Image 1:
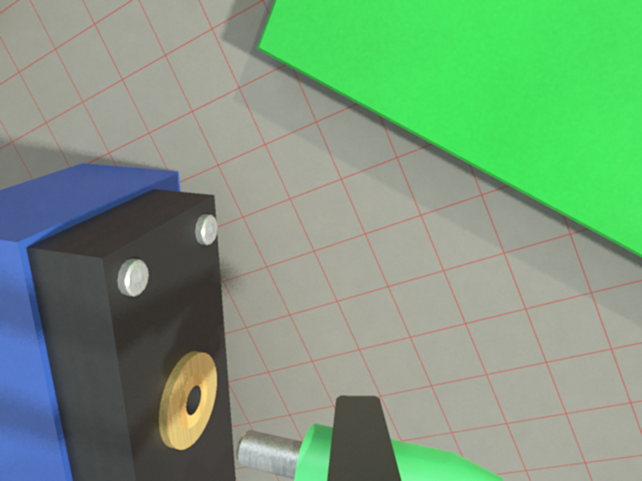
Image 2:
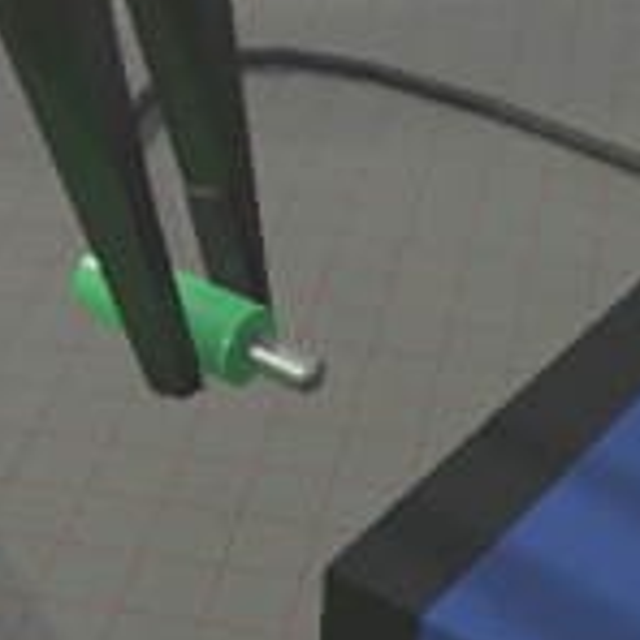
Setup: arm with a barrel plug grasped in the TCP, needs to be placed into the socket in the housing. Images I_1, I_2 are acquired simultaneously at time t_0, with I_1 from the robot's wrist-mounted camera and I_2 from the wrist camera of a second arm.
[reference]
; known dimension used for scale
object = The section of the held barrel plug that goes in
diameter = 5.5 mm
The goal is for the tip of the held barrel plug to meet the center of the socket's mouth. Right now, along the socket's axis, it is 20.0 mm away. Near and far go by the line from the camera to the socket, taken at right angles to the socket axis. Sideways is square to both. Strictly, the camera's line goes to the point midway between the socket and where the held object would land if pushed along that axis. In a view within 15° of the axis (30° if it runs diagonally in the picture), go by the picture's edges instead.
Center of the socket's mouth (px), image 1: (193, 400)
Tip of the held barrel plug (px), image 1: (241, 447)
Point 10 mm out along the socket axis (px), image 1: (239, 410)
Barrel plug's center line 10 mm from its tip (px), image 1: (301, 460)
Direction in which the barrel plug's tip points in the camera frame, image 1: [-0.95, -0.11, 0.29]
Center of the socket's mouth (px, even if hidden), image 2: (469, 511)
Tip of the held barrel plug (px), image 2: (317, 378)
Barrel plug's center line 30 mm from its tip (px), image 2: (140, 297)
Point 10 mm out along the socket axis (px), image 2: (408, 483)
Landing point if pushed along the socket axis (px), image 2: (445, 436)
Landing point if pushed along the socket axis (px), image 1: (131, 421)
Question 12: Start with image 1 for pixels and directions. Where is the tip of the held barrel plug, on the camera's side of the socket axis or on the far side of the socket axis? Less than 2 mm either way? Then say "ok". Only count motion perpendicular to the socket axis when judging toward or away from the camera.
Camera's side
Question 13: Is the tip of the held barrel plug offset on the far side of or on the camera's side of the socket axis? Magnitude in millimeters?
Camera's side, 19.6 mm
